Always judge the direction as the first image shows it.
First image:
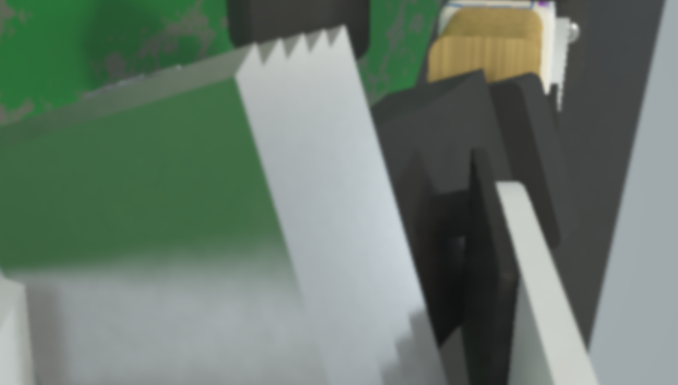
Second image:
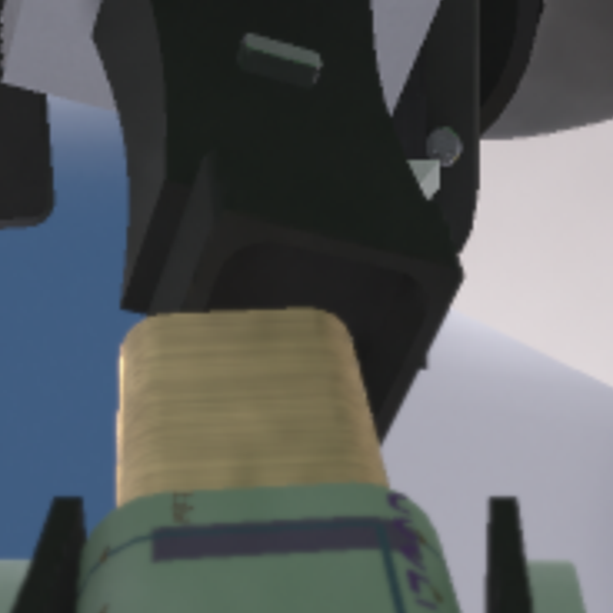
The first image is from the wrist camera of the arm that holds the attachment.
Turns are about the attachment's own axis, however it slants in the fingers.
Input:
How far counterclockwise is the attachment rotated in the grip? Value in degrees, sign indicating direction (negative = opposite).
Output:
18

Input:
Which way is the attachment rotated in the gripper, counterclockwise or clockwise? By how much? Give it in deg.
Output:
Counterclockwise, 18 degrees
